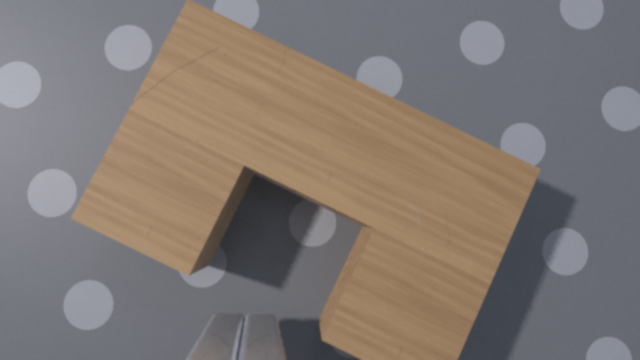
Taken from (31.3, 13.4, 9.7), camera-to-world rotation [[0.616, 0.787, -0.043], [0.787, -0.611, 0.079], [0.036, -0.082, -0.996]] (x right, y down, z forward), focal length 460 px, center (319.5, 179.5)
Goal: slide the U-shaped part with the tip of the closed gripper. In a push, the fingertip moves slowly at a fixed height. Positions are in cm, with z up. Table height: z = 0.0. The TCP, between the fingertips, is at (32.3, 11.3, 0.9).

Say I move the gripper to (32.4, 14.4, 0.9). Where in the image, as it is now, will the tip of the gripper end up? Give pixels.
(376, 229)

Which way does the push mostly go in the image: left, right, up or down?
right

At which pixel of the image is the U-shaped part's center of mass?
(315, 184)

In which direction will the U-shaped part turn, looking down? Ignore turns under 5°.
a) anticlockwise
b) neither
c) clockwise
a
